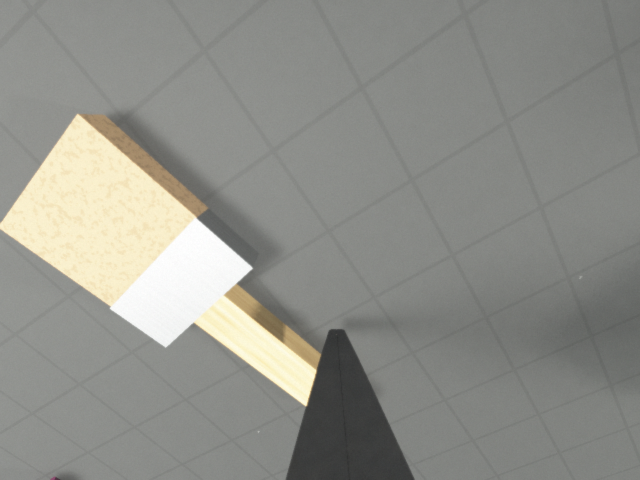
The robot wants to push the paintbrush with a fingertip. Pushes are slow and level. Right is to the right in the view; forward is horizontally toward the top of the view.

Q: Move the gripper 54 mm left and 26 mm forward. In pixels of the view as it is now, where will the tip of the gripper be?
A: [201, 281]

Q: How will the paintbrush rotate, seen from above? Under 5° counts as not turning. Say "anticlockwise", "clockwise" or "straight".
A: straight

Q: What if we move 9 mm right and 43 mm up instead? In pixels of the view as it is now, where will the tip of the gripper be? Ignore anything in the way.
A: [376, 431]

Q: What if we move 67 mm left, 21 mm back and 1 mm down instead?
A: [189, 369]

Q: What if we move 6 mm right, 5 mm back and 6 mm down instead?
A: [349, 335]
